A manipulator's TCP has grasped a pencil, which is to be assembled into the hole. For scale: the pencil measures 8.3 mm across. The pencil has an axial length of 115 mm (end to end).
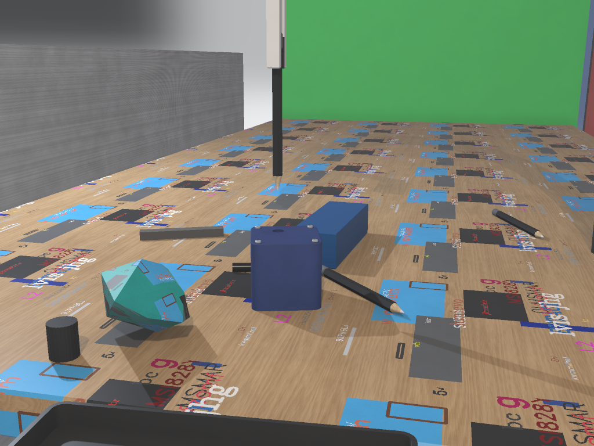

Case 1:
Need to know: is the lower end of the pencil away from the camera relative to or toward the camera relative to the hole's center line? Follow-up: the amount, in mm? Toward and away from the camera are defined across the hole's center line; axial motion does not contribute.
Can't tell exactly from this view: somewhere between 6 mm toward and 7 mm away. A closer look or another angle would help.

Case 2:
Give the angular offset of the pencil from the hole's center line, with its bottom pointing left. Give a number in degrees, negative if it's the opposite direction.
0

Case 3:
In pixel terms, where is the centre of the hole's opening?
(278, 230)

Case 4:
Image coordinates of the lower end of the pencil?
(277, 190)

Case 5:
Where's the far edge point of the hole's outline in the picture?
(278, 229)

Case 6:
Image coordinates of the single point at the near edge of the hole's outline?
(278, 232)

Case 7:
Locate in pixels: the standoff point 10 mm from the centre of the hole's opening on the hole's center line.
(278, 218)

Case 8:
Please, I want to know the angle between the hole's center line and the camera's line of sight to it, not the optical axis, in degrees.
75°

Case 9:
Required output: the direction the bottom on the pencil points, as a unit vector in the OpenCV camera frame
[0.00, 0.97, 0.25]

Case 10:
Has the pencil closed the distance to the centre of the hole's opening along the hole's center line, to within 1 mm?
no

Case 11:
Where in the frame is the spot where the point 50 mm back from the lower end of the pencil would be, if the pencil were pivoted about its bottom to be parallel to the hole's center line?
(277, 123)

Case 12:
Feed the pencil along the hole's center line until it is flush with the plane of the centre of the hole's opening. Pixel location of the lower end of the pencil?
(277, 230)
